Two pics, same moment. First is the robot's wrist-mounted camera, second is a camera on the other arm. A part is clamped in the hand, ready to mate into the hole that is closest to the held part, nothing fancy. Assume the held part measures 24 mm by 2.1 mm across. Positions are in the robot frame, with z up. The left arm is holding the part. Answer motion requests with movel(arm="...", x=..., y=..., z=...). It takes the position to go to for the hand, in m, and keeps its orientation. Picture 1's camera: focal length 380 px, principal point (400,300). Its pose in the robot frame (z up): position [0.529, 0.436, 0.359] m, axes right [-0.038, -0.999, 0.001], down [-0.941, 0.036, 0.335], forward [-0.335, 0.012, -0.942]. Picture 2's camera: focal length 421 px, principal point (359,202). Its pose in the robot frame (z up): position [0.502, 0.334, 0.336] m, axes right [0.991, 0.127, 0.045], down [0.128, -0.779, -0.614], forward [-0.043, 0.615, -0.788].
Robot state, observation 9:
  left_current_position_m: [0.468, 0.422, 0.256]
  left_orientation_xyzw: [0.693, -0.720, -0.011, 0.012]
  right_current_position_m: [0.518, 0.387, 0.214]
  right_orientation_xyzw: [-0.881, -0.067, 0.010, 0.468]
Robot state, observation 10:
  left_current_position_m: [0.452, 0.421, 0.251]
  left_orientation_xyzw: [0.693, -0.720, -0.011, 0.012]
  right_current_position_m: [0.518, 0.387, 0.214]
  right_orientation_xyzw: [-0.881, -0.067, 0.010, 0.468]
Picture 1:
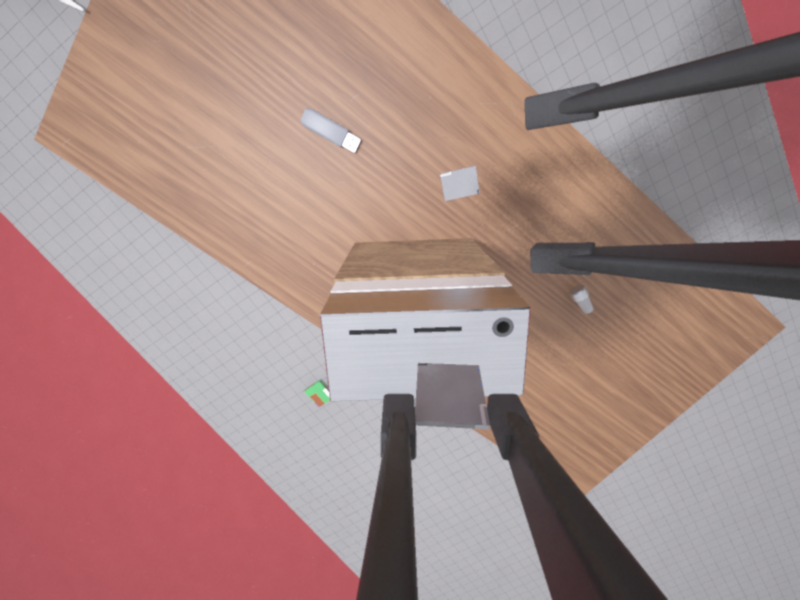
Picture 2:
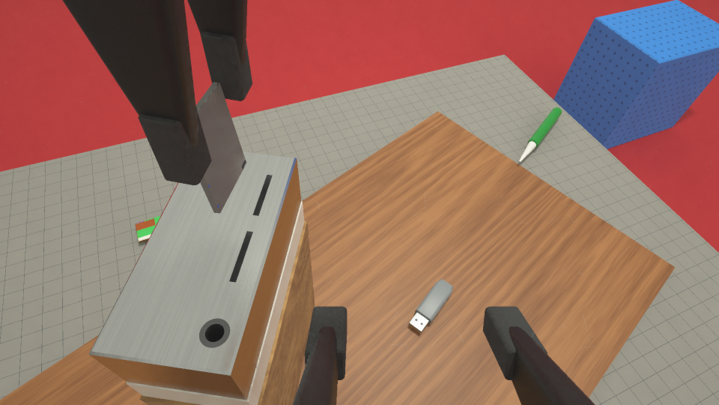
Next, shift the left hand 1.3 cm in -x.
movel(arm="left", x=0.439, y=0.421, z=0.251)
